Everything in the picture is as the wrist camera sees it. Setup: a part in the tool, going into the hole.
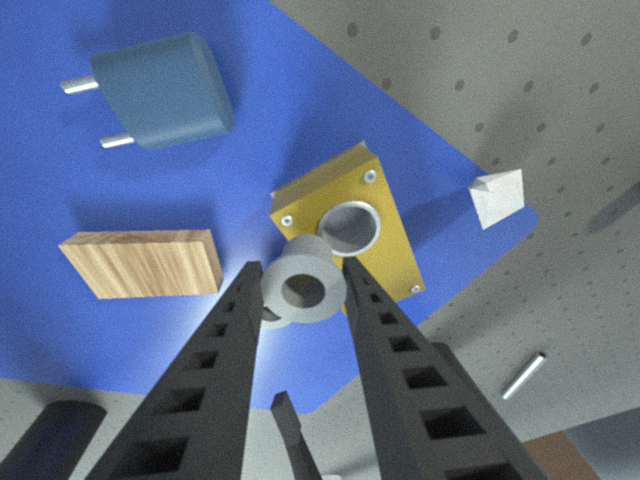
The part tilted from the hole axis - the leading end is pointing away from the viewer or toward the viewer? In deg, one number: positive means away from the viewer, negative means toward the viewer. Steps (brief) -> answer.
Leading end at [307, 256]
20 mm back along its center line: [304, 285]
If it were straight, that would be at [310, 289]
The difference has a component of 5.2 px toward the viewer
At about 1.96 px/mm, that's 5.2 / 1.96 = 2.7 mm
Its tail end leans asin(2.7 / 20) = 8° that way, so its leading end points away from the viewer
Answer: 8

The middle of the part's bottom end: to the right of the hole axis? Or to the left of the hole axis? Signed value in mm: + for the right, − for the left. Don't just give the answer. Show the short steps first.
Leading end at [307, 256], hole at [349, 231]
Gap along the axis ≈ 7.0 mm
Pushed straight in, it lands at [307, 247]
Its miss has a component of 45.0 px to the left
Scale that way ≈ 2.15 px/mm
Offset = 45.0 / 2.15 = 20.9 mm
Answer: -20.9

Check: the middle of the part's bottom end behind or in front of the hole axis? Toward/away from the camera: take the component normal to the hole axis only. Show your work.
Leading end at [307, 256], hole at [349, 231]
Gap along the axis ≈ 7.0 mm
Pushed straight in, it lands at [307, 247]
Its miss has a component of 7.0 px away from the viewer
Scale that way ≈ 1.77 px/mm
Offset = 7.0 / 1.77 = 4.0 mm
Answer: behind

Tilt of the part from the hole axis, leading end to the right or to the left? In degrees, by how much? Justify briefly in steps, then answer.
Leading end at [307, 256]
20 mm back along its center line: [304, 285]
If it were straight, that would be at [310, 289]
The difference has a component of 4.3 px to the left
At about 2.7 px/mm, that's 4.3 / 2.7 = 1.6 mm
Its tail end leans asin(1.6 / 20) = 5° that way, so its leading end points to the right
Answer: 5° right
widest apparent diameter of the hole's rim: 55 px
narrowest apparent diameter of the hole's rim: 45 px
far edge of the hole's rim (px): [352, 252]
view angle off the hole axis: 34°
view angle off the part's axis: 32°
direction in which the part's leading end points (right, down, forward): [0.02, -0.45, 0.89]
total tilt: 9°
